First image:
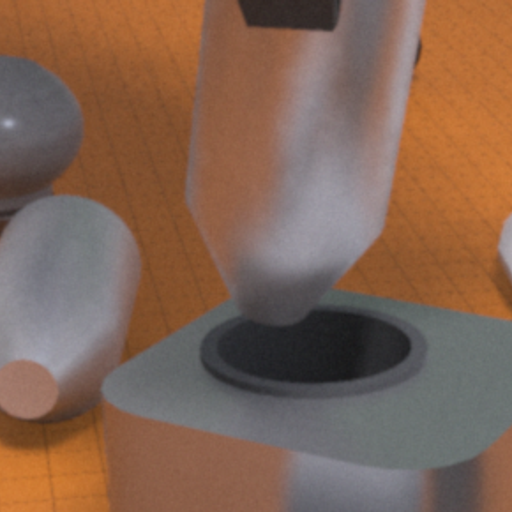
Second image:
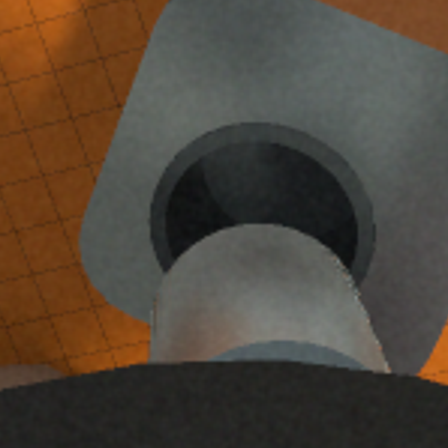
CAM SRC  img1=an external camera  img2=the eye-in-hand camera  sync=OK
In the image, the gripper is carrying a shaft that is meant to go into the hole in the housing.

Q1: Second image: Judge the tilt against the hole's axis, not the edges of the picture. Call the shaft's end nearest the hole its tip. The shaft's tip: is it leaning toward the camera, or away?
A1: away
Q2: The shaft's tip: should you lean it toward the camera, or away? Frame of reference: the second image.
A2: toward
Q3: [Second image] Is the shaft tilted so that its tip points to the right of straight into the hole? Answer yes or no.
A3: no
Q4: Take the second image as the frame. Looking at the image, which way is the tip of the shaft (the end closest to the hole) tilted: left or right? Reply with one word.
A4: left
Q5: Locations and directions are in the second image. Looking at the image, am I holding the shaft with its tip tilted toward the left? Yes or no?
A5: Yes
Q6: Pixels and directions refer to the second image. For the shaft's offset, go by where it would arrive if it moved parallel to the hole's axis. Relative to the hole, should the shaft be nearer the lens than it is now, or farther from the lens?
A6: Nearer
